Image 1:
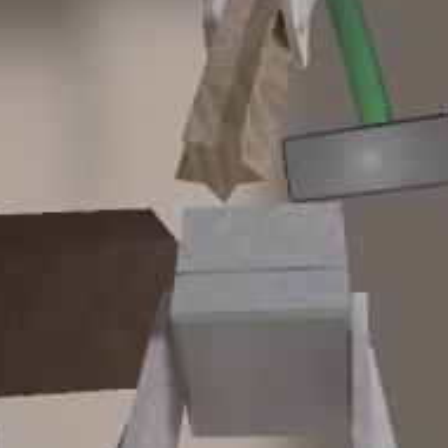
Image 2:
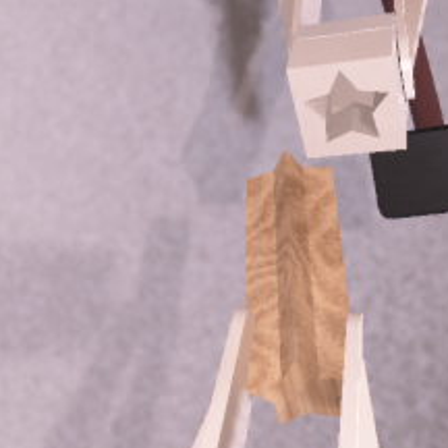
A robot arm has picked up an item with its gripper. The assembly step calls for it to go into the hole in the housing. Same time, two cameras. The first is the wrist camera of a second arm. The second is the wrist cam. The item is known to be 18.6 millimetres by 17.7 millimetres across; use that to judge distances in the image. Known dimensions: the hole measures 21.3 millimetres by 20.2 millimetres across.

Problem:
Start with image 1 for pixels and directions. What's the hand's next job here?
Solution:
Tilt the item's back end 7 deg left and 8 deg to the far side, pivoting on its leading end. Twist it 3 deg counterclockwise, as seen from its back end. Move the item 10 mm right and 2 mm to the near side. Then push it straight in.
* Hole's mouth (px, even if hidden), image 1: x=267, y=267
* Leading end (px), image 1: x=217, y=168
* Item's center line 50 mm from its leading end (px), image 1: x=256, y=22
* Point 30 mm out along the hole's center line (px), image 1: x=268, y=161
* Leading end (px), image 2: x=291, y=183
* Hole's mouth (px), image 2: x=347, y=109
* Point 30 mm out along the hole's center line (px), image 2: x=336, y=184
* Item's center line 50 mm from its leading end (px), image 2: x=303, y=383
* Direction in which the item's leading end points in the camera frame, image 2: [0.00, -0.63, 0.78]
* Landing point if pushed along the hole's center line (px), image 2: x=306, y=111
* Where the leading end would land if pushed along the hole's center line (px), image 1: x=208, y=272
